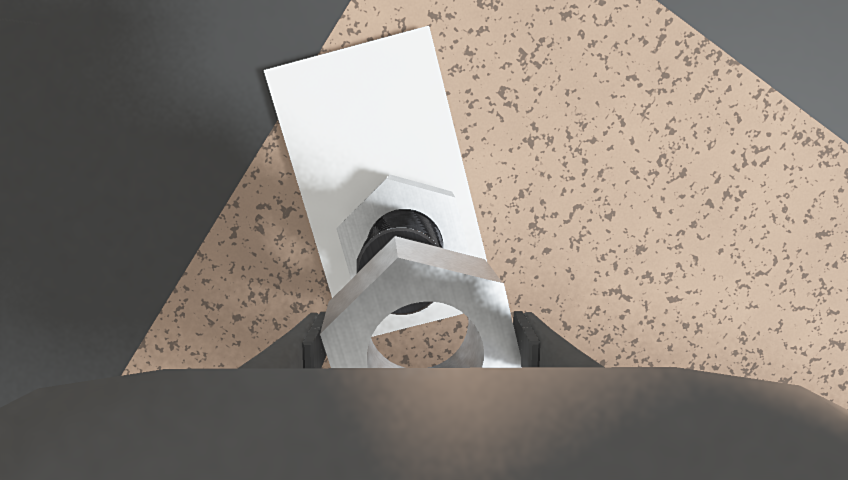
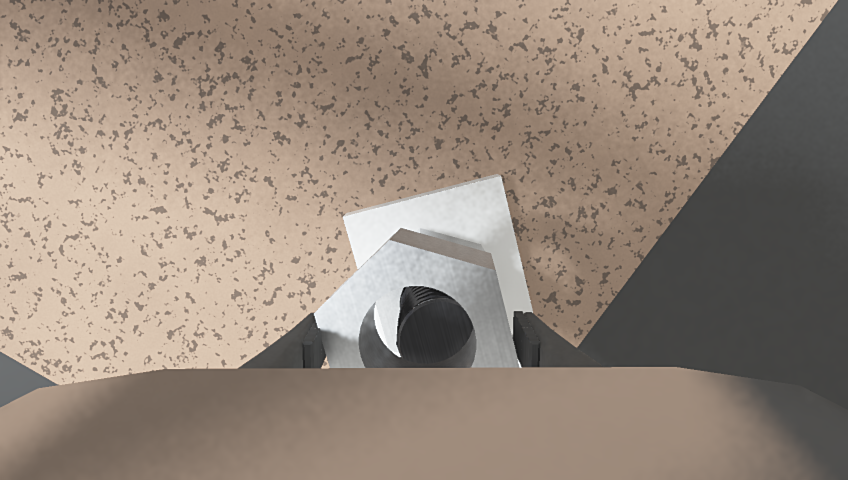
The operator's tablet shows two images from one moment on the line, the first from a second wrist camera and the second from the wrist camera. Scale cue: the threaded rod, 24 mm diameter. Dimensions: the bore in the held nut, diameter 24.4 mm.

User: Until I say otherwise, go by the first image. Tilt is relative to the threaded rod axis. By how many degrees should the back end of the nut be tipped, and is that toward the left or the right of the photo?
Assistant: 5°, toward the left.
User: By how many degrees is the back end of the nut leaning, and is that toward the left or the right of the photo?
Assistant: 5°, toward the right.
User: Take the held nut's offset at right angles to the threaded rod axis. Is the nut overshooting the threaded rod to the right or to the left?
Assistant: right
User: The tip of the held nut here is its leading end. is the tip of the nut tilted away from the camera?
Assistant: no
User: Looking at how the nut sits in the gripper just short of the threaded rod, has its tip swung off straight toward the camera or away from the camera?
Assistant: Its tip has swung 2° toward the camera.
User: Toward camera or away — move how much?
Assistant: 9.8 mm toward the camera.
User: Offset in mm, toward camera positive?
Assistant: -9.8 mm
